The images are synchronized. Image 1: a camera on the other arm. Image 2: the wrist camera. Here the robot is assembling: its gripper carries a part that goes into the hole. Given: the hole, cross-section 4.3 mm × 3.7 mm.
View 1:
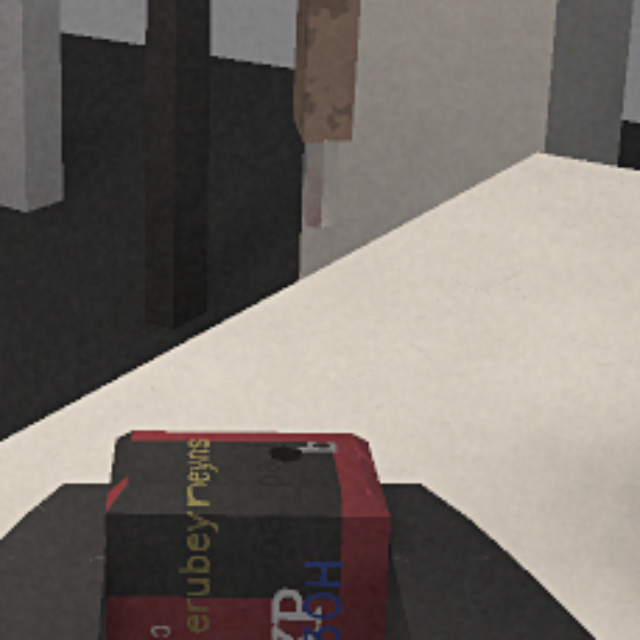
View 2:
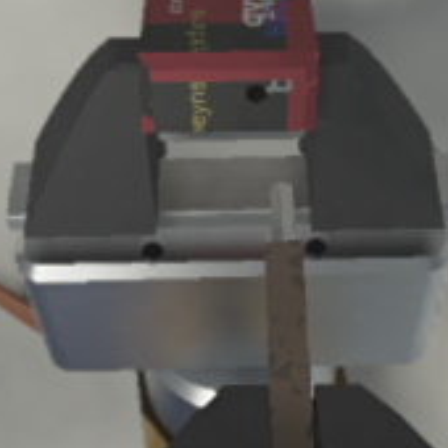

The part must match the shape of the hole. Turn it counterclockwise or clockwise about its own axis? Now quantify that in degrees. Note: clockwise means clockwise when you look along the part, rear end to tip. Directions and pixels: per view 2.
Can't tell exactly from this view: probably between 24° clockwise and 10° counterclockwise. A closer look or another angle would help.

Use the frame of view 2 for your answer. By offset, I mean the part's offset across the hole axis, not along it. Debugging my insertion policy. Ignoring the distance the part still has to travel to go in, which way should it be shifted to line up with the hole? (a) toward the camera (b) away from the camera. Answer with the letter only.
b

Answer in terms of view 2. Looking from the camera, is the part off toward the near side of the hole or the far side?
Near side

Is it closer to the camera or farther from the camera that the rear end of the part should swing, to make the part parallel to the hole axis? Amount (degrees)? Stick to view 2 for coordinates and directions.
Closer, 13°

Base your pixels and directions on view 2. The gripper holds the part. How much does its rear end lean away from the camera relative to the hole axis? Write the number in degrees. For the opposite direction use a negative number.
13

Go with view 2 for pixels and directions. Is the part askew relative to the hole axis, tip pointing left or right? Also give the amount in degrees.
Right, 1°

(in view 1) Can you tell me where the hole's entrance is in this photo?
[286, 453]

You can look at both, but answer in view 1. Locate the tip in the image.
[317, 221]

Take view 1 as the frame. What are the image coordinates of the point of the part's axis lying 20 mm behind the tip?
[325, 59]

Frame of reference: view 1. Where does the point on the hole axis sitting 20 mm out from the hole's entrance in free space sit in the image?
[290, 292]

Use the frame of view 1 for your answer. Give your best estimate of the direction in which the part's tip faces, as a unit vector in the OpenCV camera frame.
[0.01, 0.91, 0.42]

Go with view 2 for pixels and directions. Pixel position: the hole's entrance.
[256, 94]

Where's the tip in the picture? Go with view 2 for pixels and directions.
[281, 188]

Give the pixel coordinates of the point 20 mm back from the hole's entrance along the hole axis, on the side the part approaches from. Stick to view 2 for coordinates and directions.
[260, 164]

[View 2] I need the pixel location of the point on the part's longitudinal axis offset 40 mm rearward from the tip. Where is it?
[293, 439]

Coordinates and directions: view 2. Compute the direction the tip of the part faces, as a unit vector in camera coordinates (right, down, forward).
[-0.01, -0.71, 0.71]

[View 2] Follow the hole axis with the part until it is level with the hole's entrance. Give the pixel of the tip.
[273, 86]

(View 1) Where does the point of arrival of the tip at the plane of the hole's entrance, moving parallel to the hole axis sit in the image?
[310, 447]

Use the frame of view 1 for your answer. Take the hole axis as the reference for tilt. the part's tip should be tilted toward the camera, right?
yes

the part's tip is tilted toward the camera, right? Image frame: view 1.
no

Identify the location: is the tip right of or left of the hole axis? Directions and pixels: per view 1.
Right

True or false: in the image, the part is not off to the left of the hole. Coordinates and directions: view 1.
True
